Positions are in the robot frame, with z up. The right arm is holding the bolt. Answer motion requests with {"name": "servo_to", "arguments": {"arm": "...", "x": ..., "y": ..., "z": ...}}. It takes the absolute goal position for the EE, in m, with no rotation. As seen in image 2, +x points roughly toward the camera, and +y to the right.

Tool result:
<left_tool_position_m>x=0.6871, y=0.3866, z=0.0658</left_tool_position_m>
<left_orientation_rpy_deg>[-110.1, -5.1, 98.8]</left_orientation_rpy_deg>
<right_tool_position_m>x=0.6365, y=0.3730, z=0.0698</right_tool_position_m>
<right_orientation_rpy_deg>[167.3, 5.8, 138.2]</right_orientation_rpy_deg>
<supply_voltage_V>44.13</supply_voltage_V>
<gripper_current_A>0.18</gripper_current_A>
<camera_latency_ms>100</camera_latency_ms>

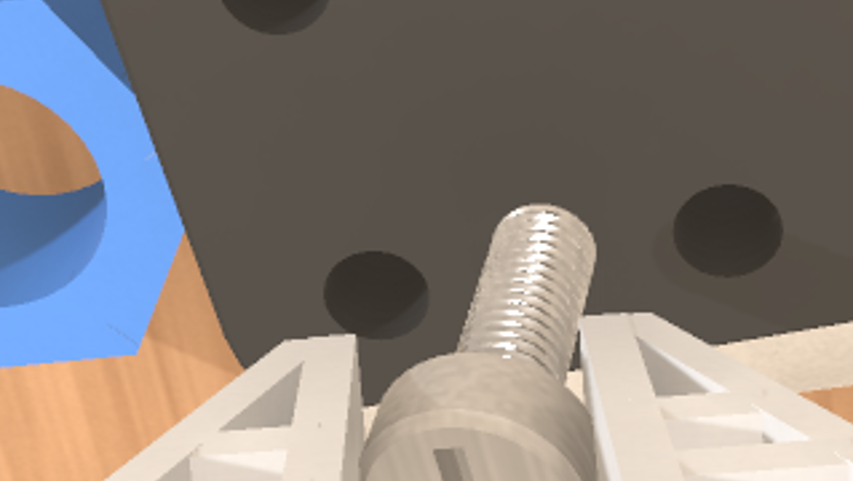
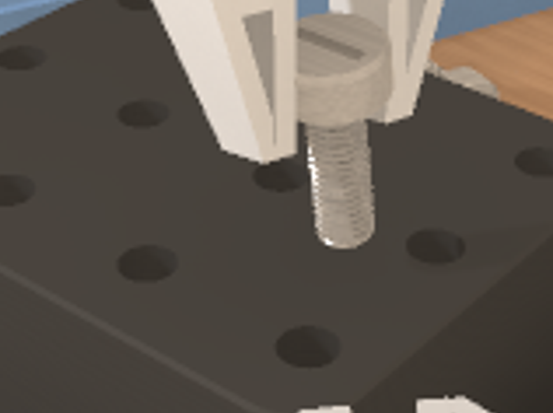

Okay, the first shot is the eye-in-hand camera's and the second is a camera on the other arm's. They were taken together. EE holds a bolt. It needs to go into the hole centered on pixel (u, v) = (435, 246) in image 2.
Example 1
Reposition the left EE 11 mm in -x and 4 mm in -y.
{"name": "servo_to", "arguments": {"arm": "left", "x": 0.6761, "y": 0.3826, "z": 0.0658}}

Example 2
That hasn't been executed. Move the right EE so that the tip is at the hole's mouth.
{"name": "servo_to", "arguments": {"arm": "right", "x": 0.6286, "y": 0.3849, "z": 0.0627}}
